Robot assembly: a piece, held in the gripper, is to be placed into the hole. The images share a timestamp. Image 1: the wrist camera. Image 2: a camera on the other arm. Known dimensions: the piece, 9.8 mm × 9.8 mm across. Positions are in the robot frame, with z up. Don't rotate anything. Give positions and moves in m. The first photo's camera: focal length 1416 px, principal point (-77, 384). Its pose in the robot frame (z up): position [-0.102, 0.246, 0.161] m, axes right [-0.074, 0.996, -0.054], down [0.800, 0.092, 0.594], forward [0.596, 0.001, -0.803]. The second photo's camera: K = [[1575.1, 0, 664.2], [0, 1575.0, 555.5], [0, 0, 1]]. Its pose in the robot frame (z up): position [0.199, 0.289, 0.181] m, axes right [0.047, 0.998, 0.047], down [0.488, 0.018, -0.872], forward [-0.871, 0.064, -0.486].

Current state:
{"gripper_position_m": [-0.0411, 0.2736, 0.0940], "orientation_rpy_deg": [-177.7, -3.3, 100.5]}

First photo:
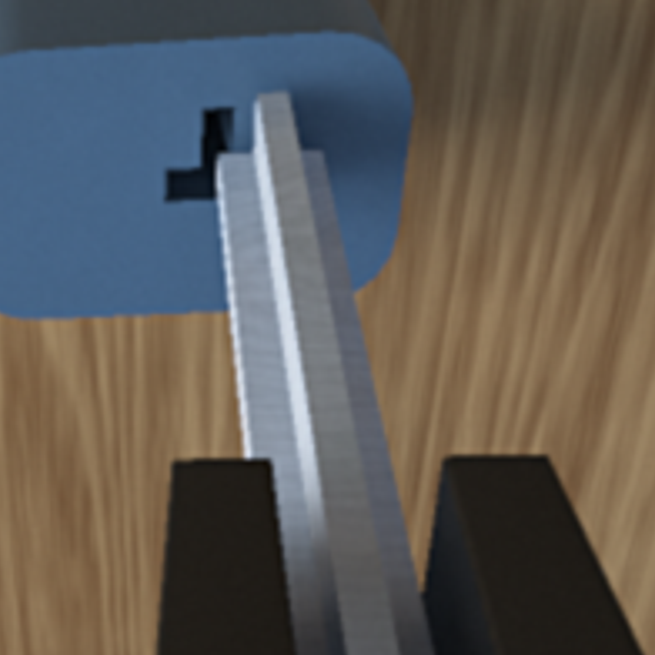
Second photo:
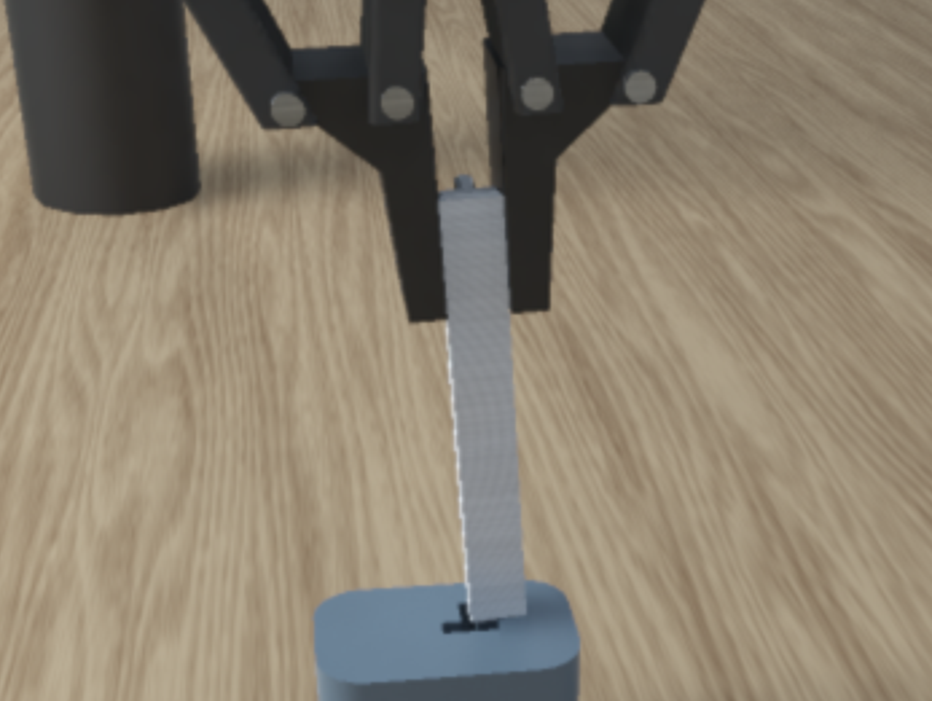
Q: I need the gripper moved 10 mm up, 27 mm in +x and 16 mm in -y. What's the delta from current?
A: [0.0270, -0.0160, 0.0100]
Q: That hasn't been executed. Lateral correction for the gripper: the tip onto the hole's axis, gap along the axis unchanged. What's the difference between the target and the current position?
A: [0.0028, -0.0045, 0.0000]
